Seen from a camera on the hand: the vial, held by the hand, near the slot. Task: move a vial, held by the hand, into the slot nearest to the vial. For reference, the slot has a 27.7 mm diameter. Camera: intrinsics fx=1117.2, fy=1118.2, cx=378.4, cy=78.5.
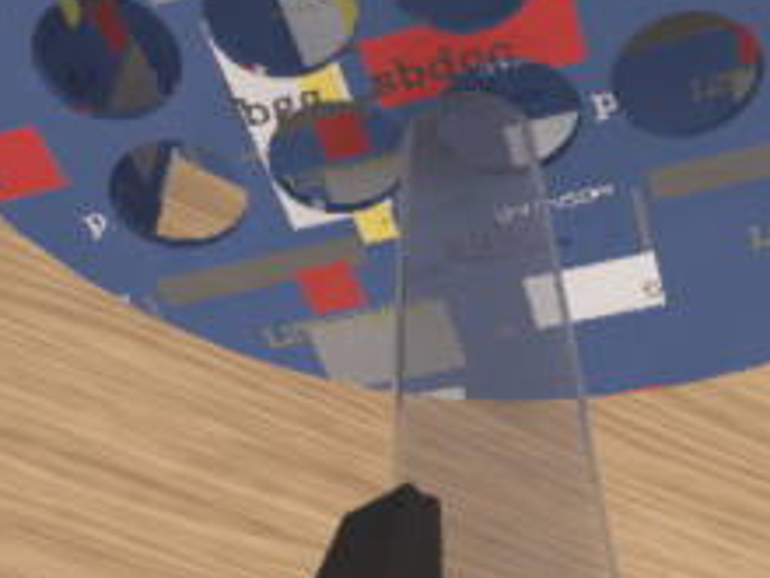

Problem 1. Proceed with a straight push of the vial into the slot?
Not yet. Tilt the vial's rear end 9° away from the camera, pivoting on its tip. Move the vial 8.0 mm right and 4.8 mm toward the camera. Then guide it straight in.
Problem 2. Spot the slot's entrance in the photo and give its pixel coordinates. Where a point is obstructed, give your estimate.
(507, 118)
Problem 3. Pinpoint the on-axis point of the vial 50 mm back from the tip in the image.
(480, 306)
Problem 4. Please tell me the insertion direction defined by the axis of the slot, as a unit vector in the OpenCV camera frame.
[0.02, -0.54, 0.84]
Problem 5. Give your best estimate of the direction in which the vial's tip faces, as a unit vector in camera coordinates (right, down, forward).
[0.04, -0.41, 0.91]
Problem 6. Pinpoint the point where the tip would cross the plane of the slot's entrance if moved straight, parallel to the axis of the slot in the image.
(467, 143)
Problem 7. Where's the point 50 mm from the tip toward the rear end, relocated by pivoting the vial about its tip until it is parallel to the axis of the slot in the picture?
(484, 344)
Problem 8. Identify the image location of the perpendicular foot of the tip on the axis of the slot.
(508, 124)
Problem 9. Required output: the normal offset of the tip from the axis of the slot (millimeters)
9.3 mm
